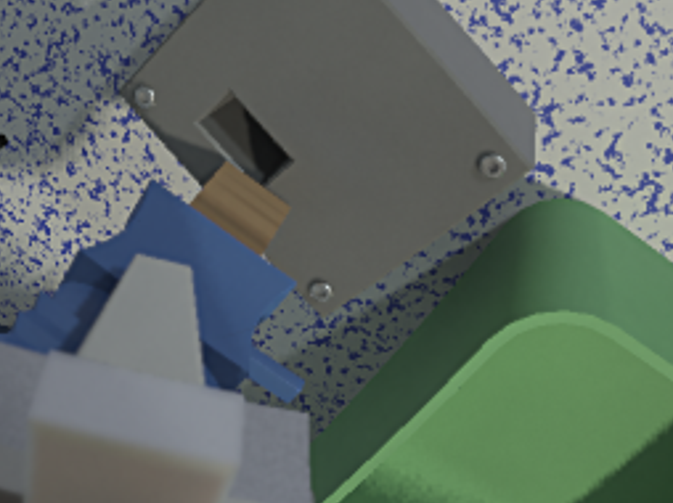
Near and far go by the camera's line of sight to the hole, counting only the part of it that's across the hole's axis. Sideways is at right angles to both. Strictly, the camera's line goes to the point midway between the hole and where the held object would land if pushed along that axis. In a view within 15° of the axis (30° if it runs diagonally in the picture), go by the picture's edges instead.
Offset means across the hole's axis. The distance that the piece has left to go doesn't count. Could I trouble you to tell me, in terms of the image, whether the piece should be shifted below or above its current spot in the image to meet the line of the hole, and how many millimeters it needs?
Above, 9.1 mm

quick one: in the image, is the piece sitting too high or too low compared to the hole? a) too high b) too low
b

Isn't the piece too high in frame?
No

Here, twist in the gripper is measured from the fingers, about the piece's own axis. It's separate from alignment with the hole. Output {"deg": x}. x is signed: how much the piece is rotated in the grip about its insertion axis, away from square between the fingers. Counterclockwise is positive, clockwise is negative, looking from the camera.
{"deg": -15.1}

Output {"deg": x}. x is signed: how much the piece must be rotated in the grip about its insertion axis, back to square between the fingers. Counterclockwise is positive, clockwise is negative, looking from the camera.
{"deg": 15.1}

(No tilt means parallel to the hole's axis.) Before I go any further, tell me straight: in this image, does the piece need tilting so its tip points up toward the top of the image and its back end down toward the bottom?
No

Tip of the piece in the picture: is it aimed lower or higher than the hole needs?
higher

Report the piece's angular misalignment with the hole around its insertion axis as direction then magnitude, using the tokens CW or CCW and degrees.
CCW 11.6

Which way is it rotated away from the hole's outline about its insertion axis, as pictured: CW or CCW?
CCW

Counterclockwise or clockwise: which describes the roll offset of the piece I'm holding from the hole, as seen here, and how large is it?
Counterclockwise, 11.6°.
